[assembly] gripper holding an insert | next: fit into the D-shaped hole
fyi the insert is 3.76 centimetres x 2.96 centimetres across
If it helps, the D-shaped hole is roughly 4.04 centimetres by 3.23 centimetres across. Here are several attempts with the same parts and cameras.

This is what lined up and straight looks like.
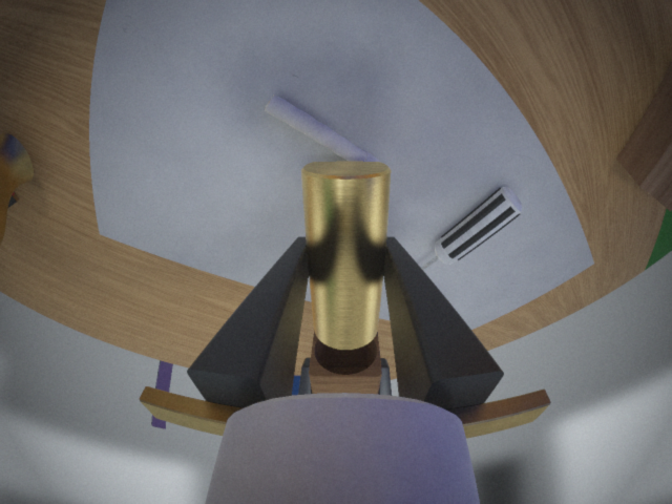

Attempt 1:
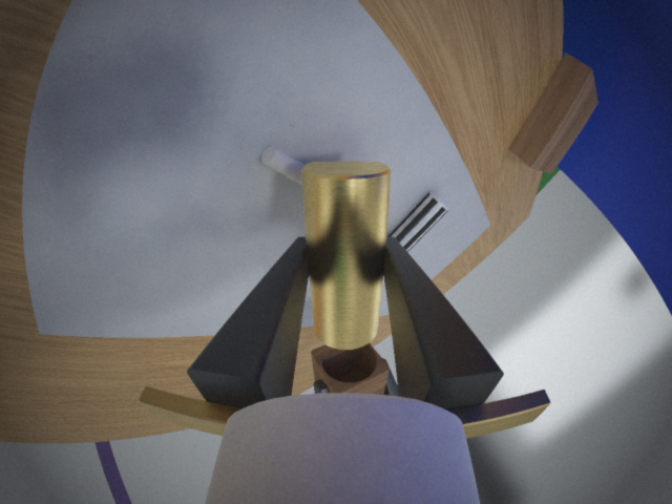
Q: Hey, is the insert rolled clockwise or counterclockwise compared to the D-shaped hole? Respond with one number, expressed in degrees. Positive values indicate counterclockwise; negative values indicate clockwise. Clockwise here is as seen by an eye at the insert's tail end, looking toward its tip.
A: -30

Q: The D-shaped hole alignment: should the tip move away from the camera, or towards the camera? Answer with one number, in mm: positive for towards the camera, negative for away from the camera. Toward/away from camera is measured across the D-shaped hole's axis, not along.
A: -9.3
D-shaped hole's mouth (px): [349, 359]
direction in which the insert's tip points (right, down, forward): [0.02, 0.87, 0.50]
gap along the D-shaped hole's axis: 44.8 mm

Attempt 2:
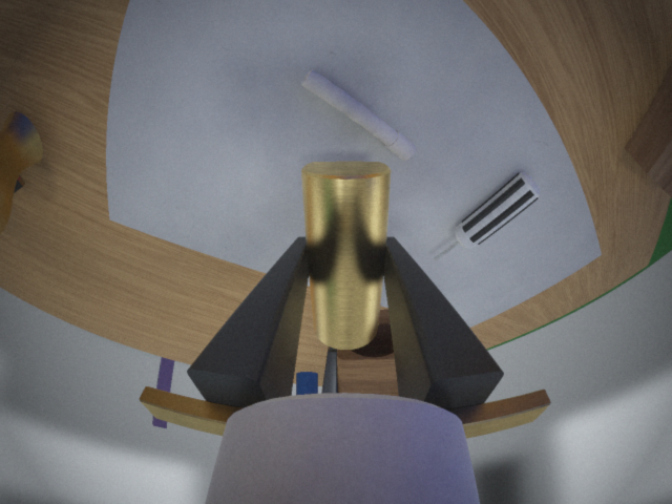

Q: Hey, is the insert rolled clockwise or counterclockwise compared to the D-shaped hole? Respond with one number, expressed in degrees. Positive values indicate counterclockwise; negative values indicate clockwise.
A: 0

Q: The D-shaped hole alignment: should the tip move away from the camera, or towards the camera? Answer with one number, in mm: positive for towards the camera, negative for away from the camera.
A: -5.8
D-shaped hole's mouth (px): [372, 332]
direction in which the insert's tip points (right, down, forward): [0.02, 0.87, 0.50]
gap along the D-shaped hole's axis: 10.1 mm

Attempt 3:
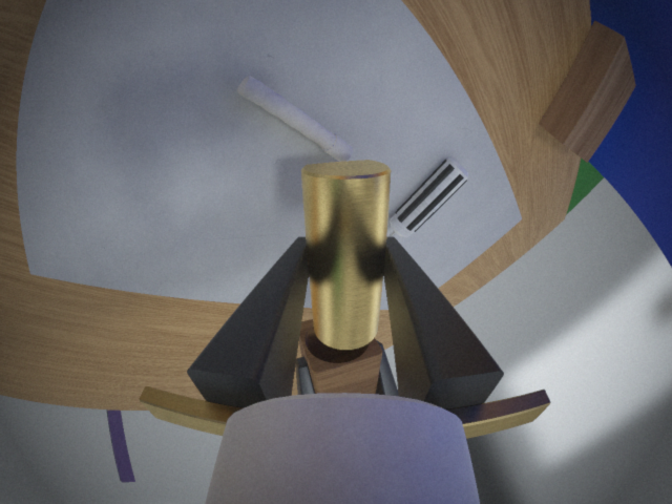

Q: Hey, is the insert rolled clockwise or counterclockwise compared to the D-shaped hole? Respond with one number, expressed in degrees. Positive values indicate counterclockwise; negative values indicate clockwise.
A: -1

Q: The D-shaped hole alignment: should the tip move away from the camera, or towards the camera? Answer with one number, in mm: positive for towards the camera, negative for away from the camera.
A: -1.9
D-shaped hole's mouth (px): [337, 337]
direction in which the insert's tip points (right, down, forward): [0.02, 0.87, 0.50]
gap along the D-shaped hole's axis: 12.0 mm

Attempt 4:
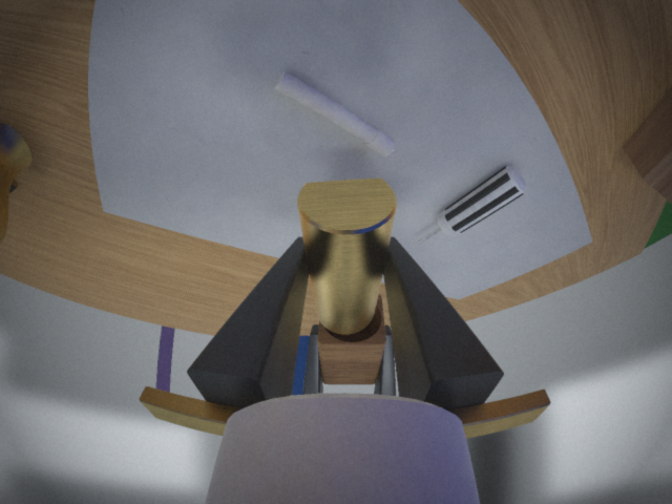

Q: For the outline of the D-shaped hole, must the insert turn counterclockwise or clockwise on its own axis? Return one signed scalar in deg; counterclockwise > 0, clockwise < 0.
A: -7

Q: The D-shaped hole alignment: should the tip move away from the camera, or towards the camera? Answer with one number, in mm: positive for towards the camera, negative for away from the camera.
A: -1.0
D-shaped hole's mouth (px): [351, 317]
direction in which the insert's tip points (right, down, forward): [0.02, 0.62, 0.79]
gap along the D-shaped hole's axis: 10.9 mm

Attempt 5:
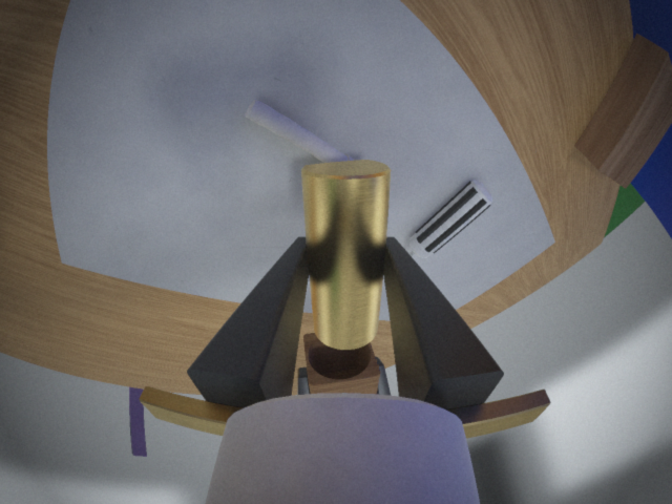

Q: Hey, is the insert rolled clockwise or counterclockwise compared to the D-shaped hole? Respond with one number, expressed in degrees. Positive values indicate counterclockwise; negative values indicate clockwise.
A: 13

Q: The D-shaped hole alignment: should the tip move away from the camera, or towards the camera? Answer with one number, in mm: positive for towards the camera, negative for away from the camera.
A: 2.3
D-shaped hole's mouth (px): [339, 353]
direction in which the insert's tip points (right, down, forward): [0.02, 0.87, 0.50]
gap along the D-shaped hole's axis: 23.0 mm

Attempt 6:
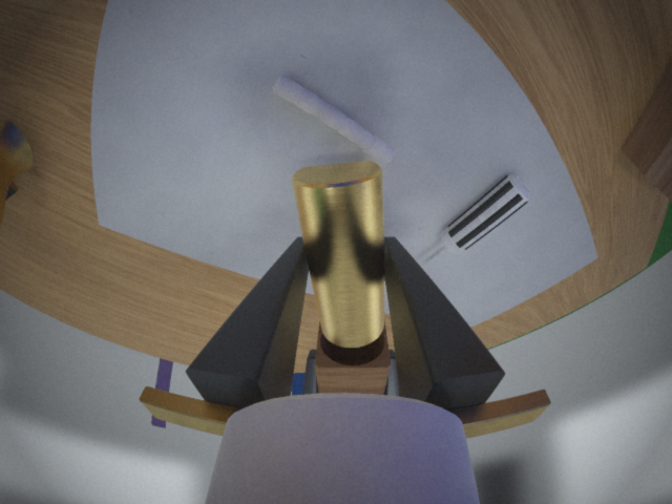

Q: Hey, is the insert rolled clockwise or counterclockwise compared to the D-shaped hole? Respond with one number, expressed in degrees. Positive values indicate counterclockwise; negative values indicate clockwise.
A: 0

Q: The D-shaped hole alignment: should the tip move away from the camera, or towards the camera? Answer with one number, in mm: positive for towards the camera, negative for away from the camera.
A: 2.5
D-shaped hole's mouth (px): [352, 339]
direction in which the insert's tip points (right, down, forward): [0.11, 0.83, 0.55]
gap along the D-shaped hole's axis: 11.8 mm

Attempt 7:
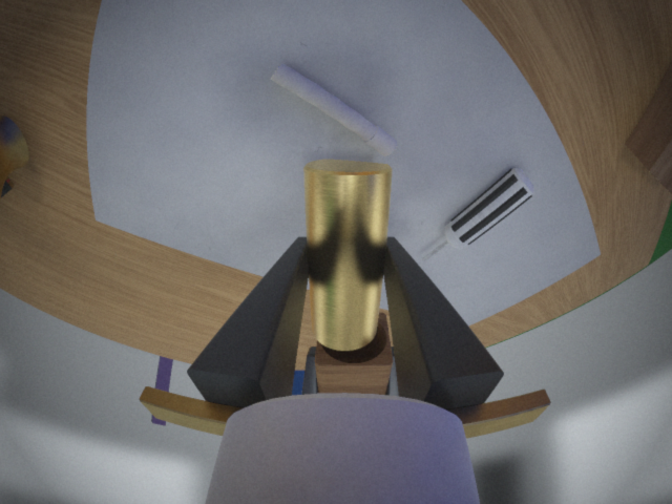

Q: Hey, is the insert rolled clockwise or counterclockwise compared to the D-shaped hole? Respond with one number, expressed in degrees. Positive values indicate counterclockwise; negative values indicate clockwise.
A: -22
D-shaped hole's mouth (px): [353, 336]
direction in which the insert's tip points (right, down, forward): [0.00, 0.88, 0.47]
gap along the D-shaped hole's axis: 7.7 mm
